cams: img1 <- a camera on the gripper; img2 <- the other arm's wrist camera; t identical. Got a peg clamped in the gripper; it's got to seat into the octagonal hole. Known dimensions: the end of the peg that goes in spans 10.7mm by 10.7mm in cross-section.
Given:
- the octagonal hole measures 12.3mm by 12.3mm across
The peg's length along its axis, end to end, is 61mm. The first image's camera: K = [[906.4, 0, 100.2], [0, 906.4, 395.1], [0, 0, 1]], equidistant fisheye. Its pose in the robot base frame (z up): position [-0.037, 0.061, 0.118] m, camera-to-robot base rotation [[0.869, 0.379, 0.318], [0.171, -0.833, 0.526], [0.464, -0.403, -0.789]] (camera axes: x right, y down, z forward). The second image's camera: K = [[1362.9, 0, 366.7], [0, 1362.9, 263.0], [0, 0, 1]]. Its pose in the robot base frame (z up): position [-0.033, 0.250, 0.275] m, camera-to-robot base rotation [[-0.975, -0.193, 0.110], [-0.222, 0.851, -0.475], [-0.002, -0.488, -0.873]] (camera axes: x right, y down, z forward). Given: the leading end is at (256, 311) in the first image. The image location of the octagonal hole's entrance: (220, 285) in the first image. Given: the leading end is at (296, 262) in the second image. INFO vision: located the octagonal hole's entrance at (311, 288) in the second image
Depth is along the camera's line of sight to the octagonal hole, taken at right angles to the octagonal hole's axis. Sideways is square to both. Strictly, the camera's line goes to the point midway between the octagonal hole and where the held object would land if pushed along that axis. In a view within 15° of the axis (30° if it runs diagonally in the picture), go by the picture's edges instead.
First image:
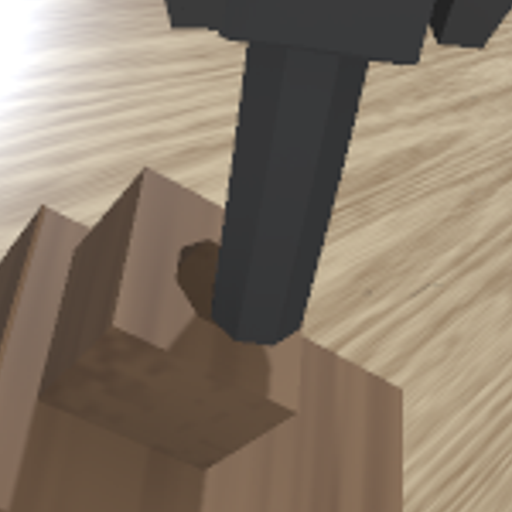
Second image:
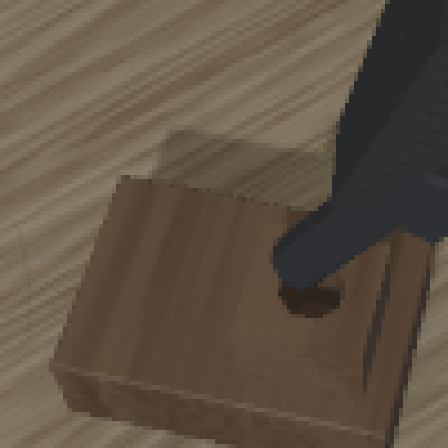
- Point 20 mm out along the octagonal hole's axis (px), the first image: (324, 194)
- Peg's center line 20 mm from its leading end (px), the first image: (281, 188)
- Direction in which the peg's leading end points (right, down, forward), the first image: [0.00, 0.56, 0.83]
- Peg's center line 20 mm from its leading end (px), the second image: (342, 228)
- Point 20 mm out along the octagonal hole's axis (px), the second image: (307, 236)
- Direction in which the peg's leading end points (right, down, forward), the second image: [-0.46, 0.31, 0.84]
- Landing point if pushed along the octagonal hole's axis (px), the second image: (296, 269)
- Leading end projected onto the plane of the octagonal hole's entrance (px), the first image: (244, 321)
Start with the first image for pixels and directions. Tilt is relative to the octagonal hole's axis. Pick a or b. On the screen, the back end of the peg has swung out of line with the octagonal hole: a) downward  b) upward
b
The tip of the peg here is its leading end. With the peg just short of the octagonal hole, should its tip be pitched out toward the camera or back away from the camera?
Out toward the camera
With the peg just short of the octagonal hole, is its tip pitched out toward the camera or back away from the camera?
Back away from the camera
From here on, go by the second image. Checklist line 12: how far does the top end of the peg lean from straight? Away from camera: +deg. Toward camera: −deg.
-12°
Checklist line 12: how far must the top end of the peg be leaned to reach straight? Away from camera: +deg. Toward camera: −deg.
12°
